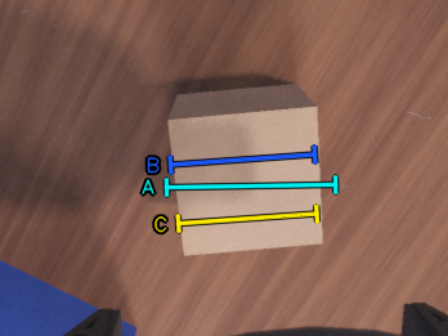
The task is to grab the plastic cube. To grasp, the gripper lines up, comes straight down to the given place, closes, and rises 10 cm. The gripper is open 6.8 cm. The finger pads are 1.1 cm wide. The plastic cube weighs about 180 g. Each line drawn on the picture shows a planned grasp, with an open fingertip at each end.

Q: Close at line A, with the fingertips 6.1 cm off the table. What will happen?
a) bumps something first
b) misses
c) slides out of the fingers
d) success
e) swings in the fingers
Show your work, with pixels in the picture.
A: Open fingertips: (166, 187) and (335, 184)
Way in: clear.
Between the pads: nothing. They close 0.3 cm short of it.
Answer: b
